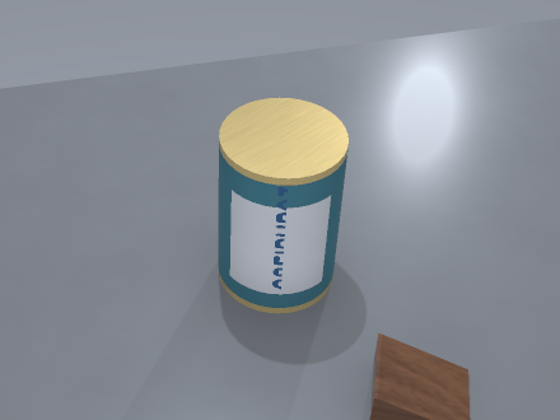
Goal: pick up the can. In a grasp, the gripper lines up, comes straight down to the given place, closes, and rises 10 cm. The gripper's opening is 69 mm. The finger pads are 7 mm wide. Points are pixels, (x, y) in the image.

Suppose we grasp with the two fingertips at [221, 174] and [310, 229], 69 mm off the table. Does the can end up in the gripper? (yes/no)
no
